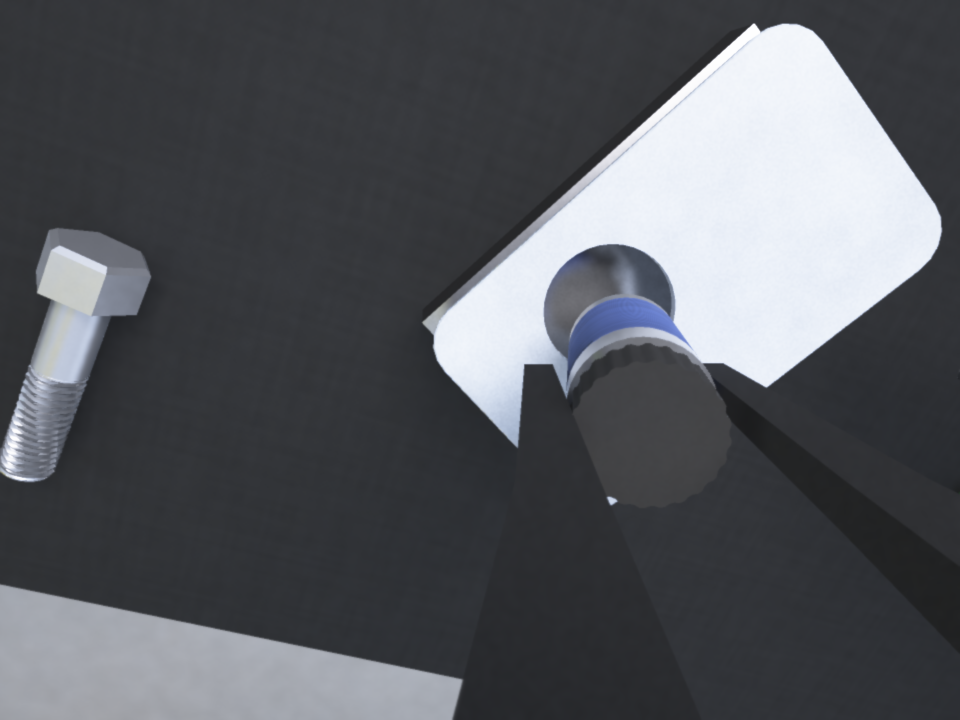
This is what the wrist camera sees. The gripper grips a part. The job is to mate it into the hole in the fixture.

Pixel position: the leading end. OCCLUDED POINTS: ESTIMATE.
x=622, y=345
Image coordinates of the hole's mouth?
x=609, y=310
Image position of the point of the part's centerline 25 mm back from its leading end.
x=629, y=371
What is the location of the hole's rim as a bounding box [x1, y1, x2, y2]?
[543, 244, 675, 373]
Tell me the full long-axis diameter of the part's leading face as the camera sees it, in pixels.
93
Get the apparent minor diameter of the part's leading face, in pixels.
87
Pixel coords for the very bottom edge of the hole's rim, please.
x=605, y=373
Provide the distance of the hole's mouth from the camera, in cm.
17.3 cm
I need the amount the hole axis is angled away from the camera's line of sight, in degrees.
15.3
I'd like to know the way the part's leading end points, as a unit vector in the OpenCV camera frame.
[0.14, -0.27, 0.95]
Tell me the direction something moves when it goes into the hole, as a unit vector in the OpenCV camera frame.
[0.01, -0.27, 0.96]
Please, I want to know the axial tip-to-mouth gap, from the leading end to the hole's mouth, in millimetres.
3
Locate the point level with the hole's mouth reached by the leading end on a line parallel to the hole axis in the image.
x=620, y=342
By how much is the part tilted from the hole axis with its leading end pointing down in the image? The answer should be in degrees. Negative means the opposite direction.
-0.2
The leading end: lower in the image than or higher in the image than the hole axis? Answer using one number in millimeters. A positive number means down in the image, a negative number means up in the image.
9
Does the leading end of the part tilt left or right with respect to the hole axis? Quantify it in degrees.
7.7 deg right
